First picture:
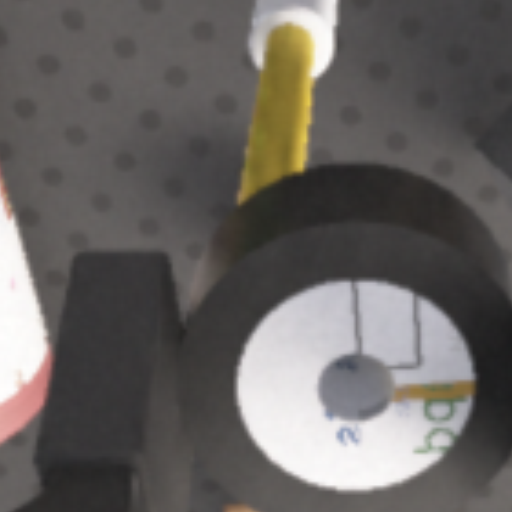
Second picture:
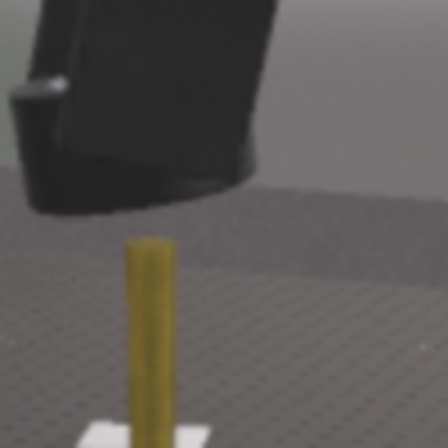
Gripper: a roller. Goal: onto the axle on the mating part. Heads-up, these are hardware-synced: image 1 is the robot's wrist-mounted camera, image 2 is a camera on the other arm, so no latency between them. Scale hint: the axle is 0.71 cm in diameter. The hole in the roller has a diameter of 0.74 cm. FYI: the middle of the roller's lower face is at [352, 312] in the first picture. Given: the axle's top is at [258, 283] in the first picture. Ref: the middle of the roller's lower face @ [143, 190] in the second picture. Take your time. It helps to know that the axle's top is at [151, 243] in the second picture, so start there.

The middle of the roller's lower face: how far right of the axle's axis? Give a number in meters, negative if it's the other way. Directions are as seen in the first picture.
0.010
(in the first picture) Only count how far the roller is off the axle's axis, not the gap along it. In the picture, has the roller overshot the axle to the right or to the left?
It has overshot to the right.
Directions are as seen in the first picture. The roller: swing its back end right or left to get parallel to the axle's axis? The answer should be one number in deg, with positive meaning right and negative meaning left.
-1
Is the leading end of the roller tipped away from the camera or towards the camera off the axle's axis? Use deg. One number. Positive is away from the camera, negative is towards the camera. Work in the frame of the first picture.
9
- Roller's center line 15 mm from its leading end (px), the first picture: [355, 379]
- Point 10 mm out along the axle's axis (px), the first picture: [251, 336]
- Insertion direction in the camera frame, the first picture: [0.00, -0.57, 0.82]
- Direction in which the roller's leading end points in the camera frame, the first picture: [-0.04, -0.44, 0.90]
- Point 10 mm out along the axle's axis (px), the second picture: [150, 171]
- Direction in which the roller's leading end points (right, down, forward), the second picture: [0.16, 0.93, 0.32]
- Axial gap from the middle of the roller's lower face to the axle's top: 0.005 m
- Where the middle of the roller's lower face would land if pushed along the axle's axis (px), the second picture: [143, 228]
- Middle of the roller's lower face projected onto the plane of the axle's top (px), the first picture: [353, 284]
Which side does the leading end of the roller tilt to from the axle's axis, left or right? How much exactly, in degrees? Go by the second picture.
Right, 9°
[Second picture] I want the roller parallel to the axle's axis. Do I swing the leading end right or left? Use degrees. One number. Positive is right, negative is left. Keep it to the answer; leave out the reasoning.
-9
